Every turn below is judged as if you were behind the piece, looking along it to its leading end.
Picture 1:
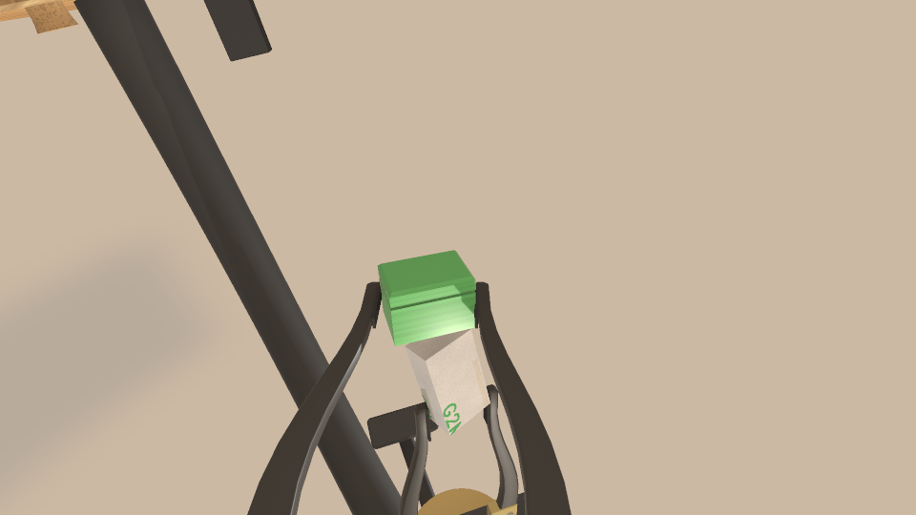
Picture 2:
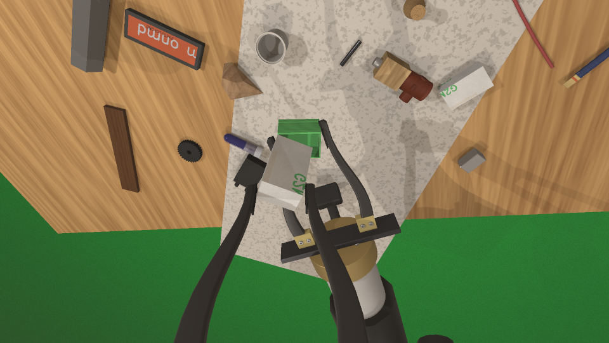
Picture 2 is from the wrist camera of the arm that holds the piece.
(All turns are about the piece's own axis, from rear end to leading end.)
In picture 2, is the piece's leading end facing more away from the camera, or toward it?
Away
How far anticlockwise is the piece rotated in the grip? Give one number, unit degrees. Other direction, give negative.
-20
